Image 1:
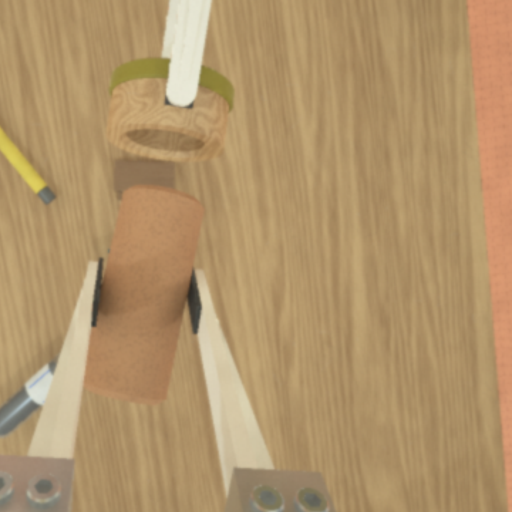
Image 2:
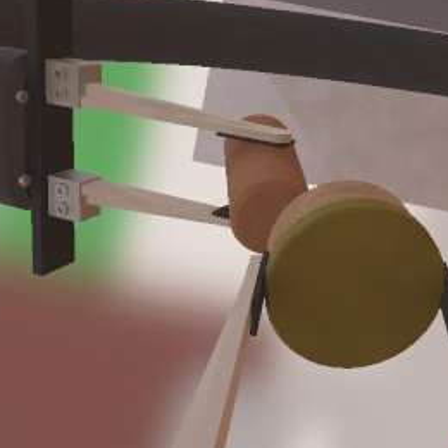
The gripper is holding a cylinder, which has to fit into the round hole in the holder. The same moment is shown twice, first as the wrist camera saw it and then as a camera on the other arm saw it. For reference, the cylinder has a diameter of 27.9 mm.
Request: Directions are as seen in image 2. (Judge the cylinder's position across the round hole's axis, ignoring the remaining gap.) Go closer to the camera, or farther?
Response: Farther.
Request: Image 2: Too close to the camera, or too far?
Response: Too close.
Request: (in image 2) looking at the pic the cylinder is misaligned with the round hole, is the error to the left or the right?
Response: to the left
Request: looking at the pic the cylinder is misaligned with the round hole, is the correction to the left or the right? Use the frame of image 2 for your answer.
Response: to the right
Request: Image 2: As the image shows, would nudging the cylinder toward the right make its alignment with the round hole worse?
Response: No
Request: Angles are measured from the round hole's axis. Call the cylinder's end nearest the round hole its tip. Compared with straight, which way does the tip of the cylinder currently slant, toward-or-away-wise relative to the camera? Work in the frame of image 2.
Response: Away from the camera
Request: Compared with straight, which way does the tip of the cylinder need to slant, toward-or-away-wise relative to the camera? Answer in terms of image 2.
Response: Toward the camera
